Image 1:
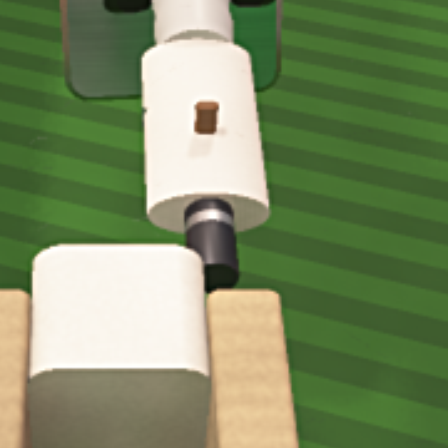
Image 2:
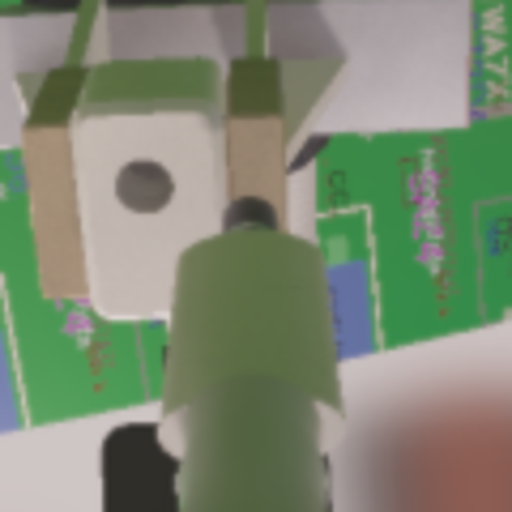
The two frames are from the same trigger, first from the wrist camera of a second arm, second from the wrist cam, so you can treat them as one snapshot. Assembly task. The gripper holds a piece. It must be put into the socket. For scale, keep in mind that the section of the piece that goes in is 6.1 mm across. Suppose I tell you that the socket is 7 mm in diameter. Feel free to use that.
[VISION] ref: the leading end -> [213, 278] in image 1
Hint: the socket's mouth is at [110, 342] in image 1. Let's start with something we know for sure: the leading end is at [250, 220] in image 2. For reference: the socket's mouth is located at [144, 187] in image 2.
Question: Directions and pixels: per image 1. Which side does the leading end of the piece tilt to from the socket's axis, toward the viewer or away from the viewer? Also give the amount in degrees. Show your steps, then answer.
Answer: Leading end at [213, 278]
50 mm back along its center line: [191, 8]
If it were straight, that would be at [191, 8]
The difference has a component of 0.0 px away from the viewer
At about 5.37 px/mm, that's 0.0 / 5.37 = 0.0 mm
Its back end leans asin(0.0 / 50) = 0° that way
Answer: 0°
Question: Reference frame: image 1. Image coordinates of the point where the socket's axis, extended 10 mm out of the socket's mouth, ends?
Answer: [110, 273]
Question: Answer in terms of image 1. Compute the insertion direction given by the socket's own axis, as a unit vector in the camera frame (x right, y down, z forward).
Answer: [0.00, 0.71, -0.70]
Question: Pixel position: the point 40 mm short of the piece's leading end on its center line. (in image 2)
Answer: [252, 443]
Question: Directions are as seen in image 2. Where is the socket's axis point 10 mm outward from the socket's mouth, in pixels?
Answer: [137, 225]
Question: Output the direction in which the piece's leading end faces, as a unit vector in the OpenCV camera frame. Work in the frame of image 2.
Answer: [-0.04, -0.41, 0.91]
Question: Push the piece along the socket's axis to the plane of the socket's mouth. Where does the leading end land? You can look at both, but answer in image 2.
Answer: [250, 187]
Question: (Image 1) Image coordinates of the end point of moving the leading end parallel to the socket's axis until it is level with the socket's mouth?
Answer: [218, 339]
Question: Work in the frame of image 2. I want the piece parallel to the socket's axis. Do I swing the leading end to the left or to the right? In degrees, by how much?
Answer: 0°
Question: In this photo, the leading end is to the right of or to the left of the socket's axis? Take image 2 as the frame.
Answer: right
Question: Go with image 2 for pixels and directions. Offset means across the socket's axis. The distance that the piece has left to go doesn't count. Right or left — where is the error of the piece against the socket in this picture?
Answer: Right
